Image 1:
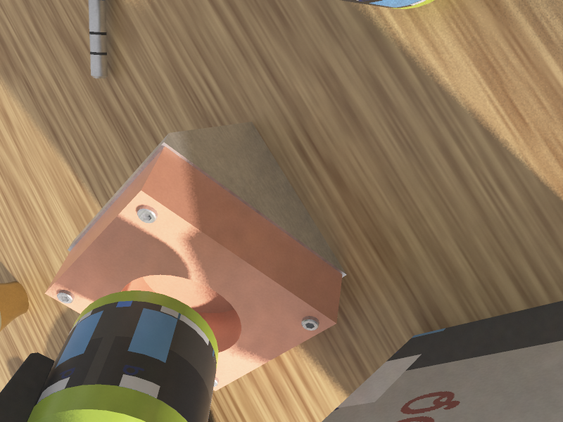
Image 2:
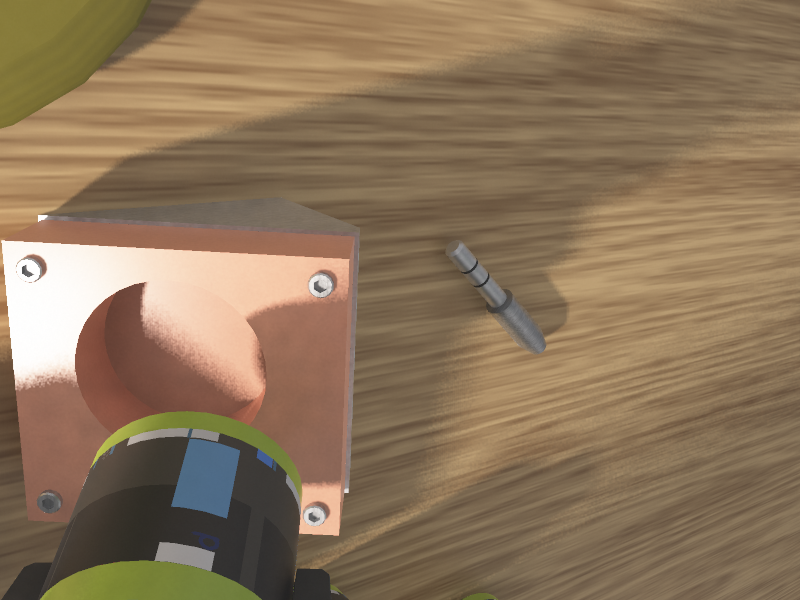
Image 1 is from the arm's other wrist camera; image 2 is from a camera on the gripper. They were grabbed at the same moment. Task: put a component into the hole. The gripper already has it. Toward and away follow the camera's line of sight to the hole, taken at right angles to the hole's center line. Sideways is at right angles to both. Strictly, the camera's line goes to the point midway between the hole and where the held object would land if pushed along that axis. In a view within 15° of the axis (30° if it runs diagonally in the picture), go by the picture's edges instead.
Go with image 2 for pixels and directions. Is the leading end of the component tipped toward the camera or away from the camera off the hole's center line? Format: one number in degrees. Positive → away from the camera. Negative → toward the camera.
-13

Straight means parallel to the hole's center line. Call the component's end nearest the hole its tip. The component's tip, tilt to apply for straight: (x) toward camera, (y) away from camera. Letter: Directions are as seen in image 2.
y

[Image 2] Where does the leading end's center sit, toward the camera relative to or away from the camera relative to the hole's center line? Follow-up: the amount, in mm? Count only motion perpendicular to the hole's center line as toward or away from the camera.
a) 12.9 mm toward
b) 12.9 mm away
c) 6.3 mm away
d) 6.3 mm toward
c

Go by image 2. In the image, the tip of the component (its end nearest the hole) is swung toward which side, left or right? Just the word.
left

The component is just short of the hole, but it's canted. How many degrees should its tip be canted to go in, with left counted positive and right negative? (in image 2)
-9°
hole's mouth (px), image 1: (179,317)
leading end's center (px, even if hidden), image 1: (147,344)
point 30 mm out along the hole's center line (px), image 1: (148,403)
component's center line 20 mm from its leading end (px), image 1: (128,401)
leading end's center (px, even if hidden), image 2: (199,482)
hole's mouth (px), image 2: (170,371)
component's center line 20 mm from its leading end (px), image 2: (178,569)
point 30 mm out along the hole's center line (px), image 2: (125,438)
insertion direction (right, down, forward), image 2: [0.00, -0.31, 0.95]
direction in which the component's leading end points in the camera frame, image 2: [-0.02, -0.55, 0.83]
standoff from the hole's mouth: 22.2 mm
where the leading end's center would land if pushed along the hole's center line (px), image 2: (223,429)
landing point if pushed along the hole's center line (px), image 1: (172,282)

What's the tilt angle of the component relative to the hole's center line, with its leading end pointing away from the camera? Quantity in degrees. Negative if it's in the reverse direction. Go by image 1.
16

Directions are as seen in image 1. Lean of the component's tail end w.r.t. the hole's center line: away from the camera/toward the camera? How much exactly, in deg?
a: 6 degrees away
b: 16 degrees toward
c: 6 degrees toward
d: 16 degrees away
b
